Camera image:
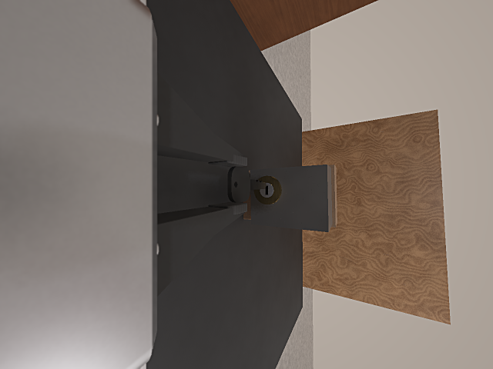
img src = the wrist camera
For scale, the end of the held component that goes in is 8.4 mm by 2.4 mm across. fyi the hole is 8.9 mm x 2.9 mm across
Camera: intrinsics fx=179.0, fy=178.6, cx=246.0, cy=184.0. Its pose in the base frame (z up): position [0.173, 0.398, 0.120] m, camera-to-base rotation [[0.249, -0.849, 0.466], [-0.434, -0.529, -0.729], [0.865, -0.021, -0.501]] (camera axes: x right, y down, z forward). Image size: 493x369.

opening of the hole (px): [266, 190]
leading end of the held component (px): [265, 184]
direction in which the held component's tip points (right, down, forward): [0.50, 0.00, 0.87]
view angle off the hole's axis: 24°
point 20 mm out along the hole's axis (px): [257, 190]
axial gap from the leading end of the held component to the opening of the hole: 5.3 mm
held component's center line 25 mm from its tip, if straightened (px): [252, 184]
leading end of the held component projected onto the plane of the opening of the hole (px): [267, 184]
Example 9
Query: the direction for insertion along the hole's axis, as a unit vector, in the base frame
[0.53, -0.85, 0.00]
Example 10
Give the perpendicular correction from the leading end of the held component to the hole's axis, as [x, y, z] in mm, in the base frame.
[-4.7, -2.9, -0.8]
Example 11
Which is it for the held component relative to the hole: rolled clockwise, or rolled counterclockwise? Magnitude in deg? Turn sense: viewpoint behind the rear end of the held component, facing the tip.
Can't tell exactly from this view: somewhere between 19° clockwise and 11° counterclockwise. A closer look or another angle would help.
